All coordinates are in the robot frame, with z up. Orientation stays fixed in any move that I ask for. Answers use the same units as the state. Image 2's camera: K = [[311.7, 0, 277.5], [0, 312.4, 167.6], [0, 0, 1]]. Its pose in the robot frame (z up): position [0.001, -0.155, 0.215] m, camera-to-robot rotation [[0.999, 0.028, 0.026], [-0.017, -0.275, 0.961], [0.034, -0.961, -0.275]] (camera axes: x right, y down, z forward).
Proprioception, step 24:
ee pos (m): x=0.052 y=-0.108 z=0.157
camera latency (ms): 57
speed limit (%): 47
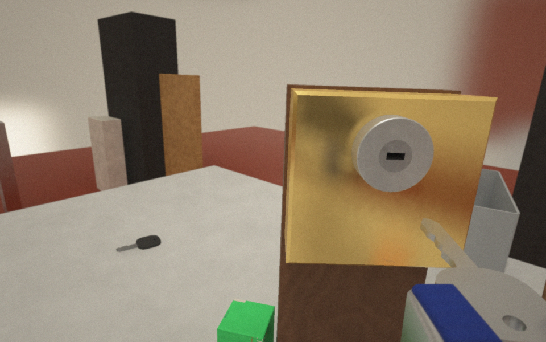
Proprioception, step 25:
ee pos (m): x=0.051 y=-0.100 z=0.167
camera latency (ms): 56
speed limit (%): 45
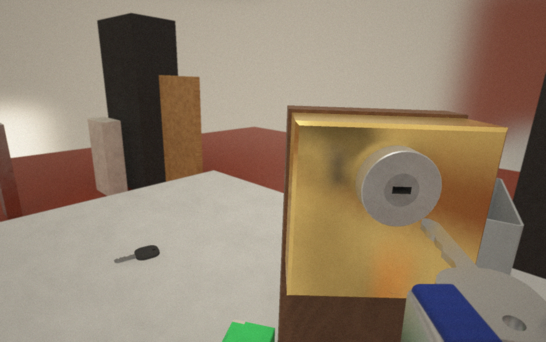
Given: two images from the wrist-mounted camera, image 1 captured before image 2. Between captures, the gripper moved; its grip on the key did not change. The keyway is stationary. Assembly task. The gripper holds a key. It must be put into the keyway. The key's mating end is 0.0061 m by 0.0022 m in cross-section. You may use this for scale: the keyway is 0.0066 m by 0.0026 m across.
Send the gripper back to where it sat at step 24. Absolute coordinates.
x=0.052 y=-0.108 z=0.157

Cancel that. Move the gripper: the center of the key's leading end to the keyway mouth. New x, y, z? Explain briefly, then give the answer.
Now at x=0.051 y=-0.100 z=0.167
Move by x=-0.007 y=0.006 z=0.009
x: 0.051 - 0.007 = 0.044
y: -0.100 + 0.006 = -0.094
z: 0.167 + 0.009 = 0.176
So: x=0.044 y=-0.094 z=0.176
